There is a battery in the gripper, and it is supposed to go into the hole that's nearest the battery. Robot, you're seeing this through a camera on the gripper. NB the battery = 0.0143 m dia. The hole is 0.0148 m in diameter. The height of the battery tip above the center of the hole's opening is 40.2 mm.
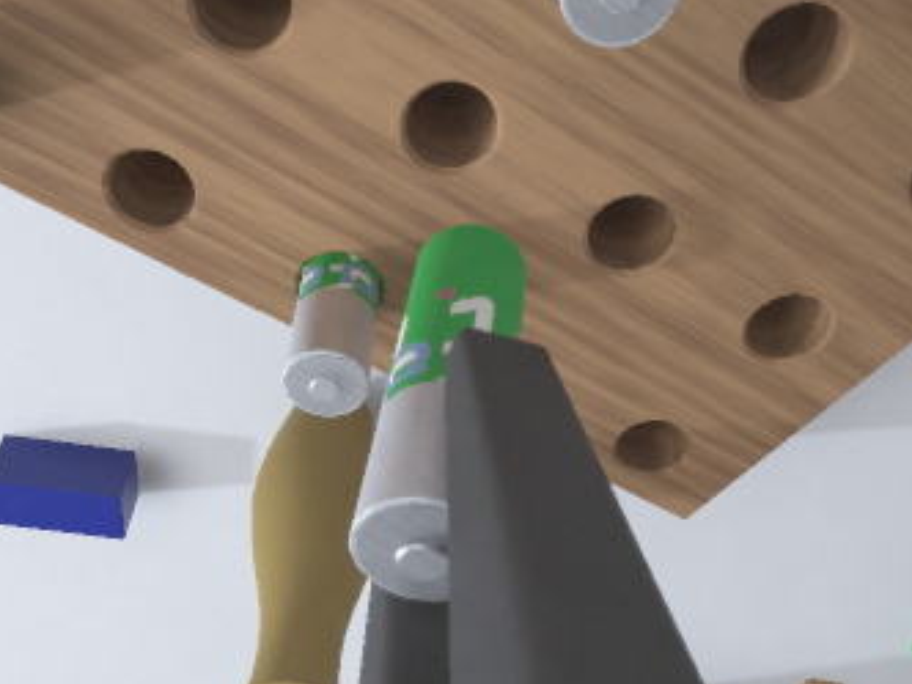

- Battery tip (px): (471, 271)
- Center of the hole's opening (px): (451, 128)
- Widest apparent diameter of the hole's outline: 93 px
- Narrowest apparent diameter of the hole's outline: 86 px
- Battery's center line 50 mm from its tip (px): (423, 554)
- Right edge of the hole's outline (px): (497, 128)
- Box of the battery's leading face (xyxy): [417, 222, 526, 317]
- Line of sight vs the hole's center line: 27 degrees
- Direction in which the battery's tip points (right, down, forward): [0.15, -0.67, 0.73]
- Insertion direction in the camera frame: [0.06, -0.71, 0.71]
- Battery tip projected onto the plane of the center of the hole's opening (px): (471, 125)
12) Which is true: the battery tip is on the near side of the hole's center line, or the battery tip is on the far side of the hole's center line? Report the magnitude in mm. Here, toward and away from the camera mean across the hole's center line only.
Near side, 0.5 mm
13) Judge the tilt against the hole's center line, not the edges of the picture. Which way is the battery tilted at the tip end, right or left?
Right
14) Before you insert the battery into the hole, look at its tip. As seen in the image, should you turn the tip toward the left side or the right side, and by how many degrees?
The left side, 5 degrees
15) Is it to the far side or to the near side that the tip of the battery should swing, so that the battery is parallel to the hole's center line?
Near side
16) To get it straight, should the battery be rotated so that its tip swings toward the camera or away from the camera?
Toward the camera
